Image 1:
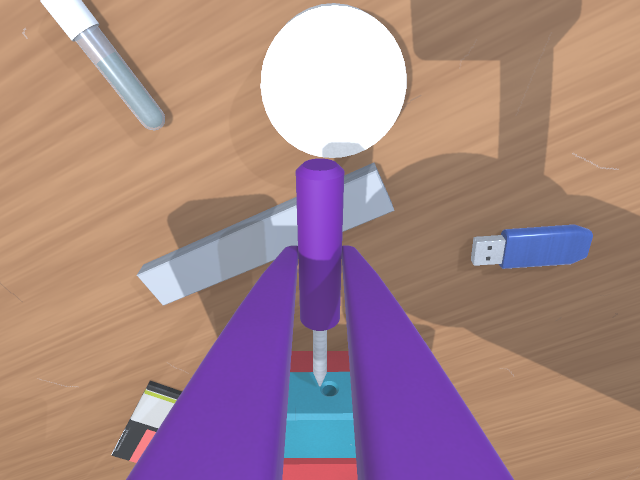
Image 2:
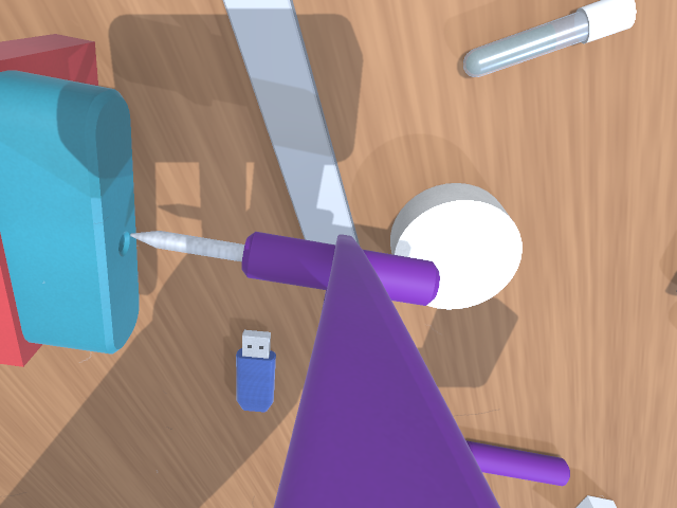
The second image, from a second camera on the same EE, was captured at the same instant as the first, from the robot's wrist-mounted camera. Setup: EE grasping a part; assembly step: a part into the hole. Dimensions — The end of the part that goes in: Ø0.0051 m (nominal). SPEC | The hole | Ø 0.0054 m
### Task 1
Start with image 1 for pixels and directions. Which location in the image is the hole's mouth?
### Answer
(329, 388)

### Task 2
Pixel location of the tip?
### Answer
(320, 385)

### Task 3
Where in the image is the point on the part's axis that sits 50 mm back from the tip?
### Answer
(320, 280)

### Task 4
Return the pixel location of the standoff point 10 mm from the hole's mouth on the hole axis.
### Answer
(329, 370)

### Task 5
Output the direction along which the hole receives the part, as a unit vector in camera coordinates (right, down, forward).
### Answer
[0.01, 0.85, 0.52]

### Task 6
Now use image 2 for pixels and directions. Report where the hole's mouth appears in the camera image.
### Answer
(124, 244)

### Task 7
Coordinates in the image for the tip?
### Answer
(130, 234)

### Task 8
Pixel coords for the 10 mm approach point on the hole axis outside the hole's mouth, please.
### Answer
(159, 249)

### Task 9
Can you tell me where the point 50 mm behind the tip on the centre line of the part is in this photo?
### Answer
(304, 263)

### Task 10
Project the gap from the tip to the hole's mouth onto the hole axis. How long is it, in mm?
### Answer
2.2 mm

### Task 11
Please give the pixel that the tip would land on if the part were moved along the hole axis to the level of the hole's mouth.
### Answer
(123, 233)

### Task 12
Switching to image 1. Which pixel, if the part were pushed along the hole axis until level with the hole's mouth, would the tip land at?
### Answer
(320, 389)

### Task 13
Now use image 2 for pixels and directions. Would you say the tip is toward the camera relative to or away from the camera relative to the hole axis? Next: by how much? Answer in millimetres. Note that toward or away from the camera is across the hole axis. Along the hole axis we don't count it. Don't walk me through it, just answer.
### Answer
Toward, 2.3 mm

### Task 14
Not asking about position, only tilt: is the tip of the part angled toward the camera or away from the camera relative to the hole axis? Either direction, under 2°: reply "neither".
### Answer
neither

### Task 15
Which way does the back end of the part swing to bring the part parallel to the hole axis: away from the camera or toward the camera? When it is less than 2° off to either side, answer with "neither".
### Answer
neither

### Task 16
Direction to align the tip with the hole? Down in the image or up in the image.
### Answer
Down

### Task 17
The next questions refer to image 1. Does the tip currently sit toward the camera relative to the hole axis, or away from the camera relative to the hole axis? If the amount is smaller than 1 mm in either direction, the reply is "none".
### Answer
none
